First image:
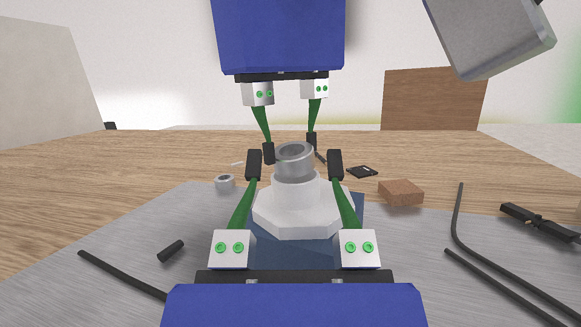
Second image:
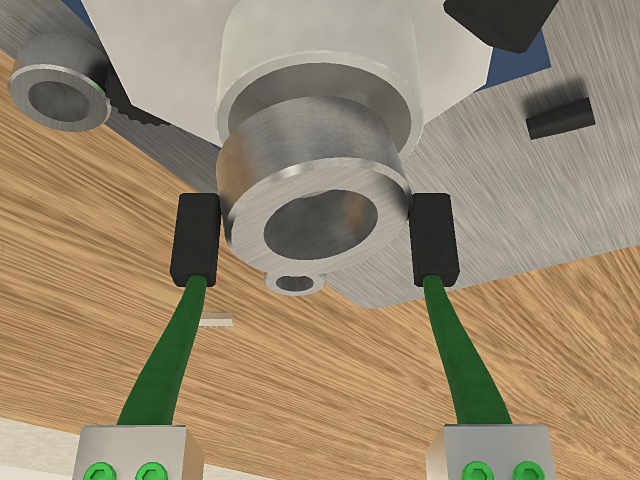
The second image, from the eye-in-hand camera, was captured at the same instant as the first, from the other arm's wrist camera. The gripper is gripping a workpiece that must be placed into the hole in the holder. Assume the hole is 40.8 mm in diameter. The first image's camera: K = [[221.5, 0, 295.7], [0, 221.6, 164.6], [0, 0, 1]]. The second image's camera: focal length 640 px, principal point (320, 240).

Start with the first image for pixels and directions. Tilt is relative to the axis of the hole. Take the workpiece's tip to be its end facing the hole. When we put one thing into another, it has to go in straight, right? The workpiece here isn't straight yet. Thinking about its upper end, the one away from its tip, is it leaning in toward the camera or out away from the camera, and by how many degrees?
In toward the camera, 10 degrees.

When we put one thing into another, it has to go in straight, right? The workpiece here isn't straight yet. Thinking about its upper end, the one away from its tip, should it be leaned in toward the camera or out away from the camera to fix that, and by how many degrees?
Out away from the camera, 10 degrees.

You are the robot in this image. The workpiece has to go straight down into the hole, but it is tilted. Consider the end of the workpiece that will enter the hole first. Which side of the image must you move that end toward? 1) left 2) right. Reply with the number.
1

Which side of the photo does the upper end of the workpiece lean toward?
The left.

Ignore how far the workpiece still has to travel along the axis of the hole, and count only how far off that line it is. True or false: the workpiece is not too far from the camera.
False

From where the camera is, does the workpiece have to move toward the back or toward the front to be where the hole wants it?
front
